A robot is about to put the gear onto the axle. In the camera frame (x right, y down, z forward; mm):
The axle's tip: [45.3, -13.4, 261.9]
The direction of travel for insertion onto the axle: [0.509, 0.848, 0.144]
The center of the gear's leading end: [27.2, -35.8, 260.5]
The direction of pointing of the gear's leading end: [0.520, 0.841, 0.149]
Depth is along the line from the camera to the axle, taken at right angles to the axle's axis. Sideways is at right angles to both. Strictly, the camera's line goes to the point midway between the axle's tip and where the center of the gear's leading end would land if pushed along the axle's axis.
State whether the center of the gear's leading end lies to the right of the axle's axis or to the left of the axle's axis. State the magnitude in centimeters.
Left, 0.4 cm
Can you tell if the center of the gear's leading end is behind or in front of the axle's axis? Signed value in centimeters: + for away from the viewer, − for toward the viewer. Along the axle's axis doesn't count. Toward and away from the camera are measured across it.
0.2
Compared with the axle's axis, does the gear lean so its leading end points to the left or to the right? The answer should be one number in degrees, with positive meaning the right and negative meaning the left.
1
